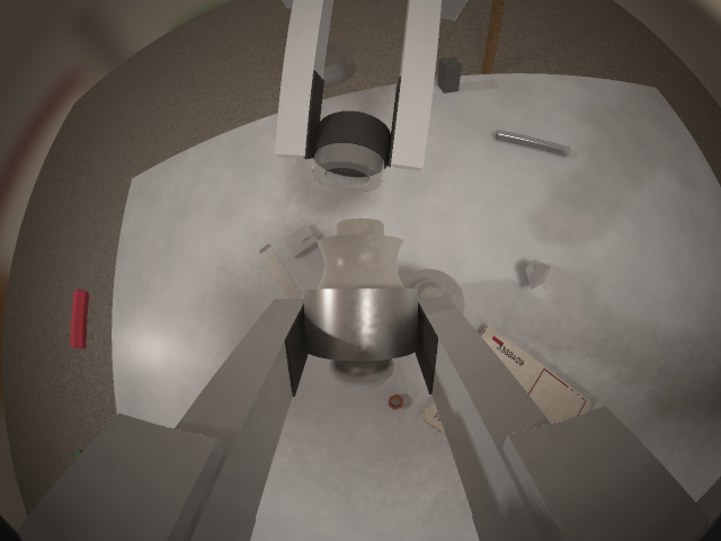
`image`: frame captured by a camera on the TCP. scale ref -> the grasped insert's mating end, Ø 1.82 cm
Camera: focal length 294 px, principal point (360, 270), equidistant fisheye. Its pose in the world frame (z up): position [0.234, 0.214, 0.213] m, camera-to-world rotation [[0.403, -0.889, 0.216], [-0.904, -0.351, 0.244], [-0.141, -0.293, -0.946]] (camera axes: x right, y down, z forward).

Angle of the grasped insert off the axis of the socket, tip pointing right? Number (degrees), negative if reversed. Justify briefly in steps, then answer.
Tip at (359, 224)
50 mm back along its center line: (361, 356)
If it were straight, that would be at (343, 357)
The difference has a component of 18.7 px right
At about 2.7 px/mm, that's 18.7 / 2.7 = 6.9 mm
Its tail end leans asin(6.9 / 50) = 8° that way, so its tip points left
=> -8
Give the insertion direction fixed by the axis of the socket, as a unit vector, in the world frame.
[0.95, 0.27, 0.15]
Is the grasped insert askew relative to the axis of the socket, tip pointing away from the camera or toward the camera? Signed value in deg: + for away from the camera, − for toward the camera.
-3
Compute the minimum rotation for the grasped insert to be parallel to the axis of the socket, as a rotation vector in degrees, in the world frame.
[0, 5, -7]
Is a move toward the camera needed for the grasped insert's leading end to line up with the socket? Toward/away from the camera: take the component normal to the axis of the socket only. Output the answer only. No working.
No
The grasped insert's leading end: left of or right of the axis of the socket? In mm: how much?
7.7 mm right
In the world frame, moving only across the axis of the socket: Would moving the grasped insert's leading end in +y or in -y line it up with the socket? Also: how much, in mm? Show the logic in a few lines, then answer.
Move right ≈ -7.7 mm, along [0.30, -0.93, -0.23]
Move away from the camera ≈ 5.9 mm, along [0.08, 0.26, -0.96]
y: -7.7 × -0.93 + 5.9 × 0.26 = 8.7 mm
=> 8.7 mm +y
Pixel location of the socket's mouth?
(346, 178)
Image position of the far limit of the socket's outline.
(346, 186)
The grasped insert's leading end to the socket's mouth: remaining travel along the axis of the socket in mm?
20.8 mm
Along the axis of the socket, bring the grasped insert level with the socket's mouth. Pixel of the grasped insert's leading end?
(366, 174)
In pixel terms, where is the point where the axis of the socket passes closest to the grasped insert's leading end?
(339, 225)
